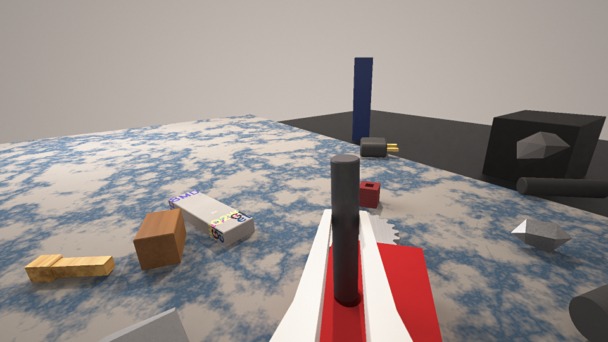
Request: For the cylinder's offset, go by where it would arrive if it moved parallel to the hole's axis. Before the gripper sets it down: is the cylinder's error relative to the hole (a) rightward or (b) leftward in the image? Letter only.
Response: b
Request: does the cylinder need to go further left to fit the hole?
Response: no
